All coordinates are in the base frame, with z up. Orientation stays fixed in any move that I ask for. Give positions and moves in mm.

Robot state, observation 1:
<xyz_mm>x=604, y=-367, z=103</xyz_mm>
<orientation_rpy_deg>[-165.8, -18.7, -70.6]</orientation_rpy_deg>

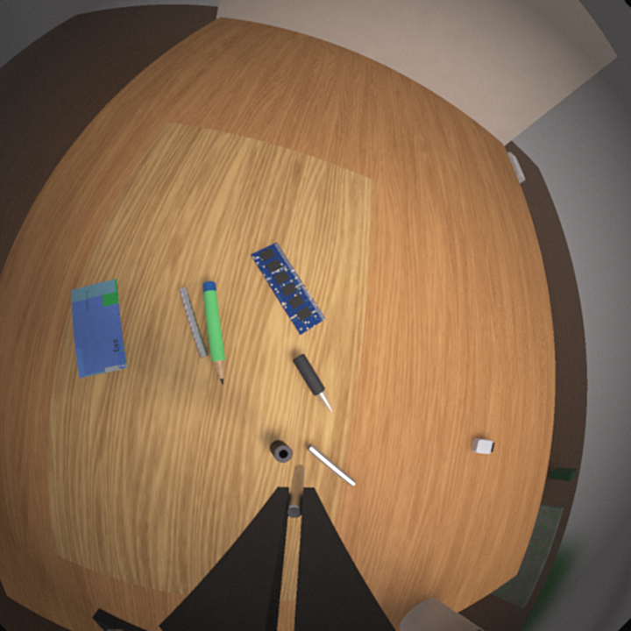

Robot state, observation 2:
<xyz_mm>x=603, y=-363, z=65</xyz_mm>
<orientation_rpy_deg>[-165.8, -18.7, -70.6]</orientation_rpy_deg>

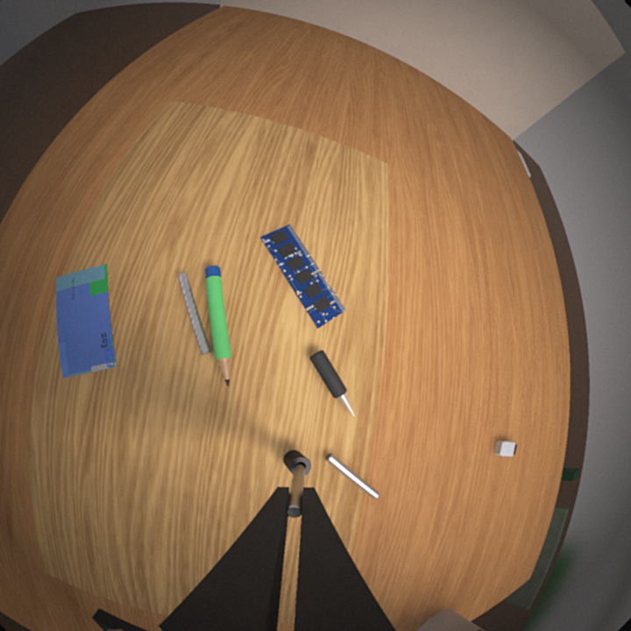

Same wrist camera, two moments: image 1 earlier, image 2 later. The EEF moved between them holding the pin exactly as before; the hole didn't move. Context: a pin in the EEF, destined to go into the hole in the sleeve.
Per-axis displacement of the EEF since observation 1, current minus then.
x=-1, y=4, z=-38
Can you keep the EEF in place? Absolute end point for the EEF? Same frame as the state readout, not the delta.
x=603, y=-363, z=65
